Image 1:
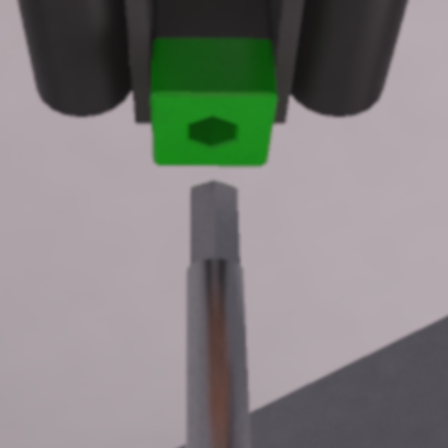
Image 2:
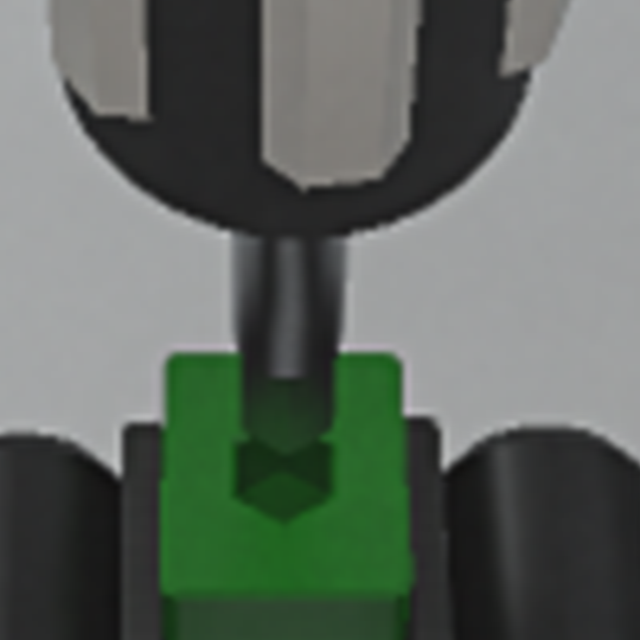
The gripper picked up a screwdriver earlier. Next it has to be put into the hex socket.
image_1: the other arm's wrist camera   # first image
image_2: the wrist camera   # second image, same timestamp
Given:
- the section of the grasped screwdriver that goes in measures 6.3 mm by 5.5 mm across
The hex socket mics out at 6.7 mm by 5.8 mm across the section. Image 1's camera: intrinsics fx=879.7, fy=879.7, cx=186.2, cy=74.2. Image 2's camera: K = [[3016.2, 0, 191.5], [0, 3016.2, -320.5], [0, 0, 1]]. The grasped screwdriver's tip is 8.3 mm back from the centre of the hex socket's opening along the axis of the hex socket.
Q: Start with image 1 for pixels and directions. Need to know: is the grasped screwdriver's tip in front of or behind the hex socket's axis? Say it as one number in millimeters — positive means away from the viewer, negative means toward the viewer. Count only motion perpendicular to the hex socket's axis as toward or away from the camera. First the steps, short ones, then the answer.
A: Image 1: tip at [213, 192], hex socket at [212, 133]
Image 2: tip at [286, 407], hex socket at [284, 467]
Let g be the gap along the axis, d the offset away from image 1's camera, and s the offset to the right in image 1
s ≈ 0.0 mm
In image 1 it looks 6.8 mm out along the axis: 0.83 g + 0.56 d = 6.8
In image 2 it looks 3.4 mm out along the axis: 0.42 g + 0.91 d - 0.08 s = 3.4
Solving: g = 8.2 mm, d = -0.1 mm
=> -0.1
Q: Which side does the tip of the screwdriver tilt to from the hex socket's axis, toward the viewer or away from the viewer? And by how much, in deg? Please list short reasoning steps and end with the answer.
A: Tip at [213, 192]
20 mm back along its center line: [216, 361]
If it were straight, that would be at [216, 361]
The difference has a component of 0.0 px away from the viewer
At about 3.53 px/mm, that's 0.0 / 3.53 = 0.0 mm
Its rear end leans asin(0.0 / 20) = 0° that way
=> 0 deg
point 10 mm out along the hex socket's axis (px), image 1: [213, 205]
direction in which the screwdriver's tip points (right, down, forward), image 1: [0.00, -0.79, 0.62]
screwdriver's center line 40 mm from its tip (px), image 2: [294, 32]
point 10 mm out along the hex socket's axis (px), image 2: [286, 393]
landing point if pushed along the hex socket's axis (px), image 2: [284, 469]
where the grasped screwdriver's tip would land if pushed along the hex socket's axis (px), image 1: [212, 133]
